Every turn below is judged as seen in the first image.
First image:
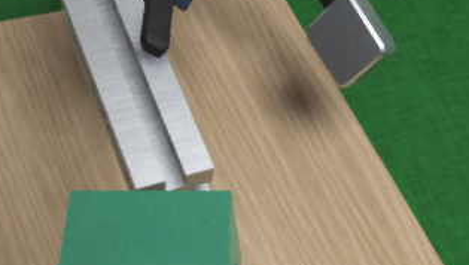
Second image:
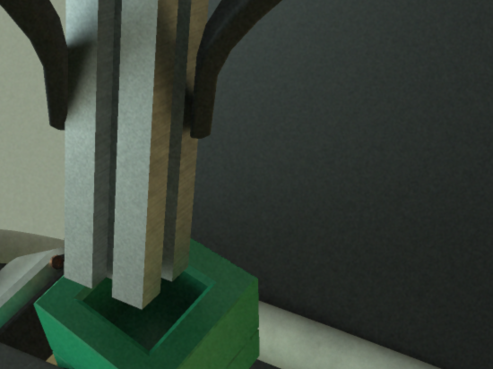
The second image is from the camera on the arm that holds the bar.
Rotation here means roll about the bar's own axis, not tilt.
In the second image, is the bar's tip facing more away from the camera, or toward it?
Away

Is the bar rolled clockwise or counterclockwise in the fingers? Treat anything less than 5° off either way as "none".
Counterclockwise

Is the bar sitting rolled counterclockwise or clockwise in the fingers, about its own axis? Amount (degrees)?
Counterclockwise, 28°
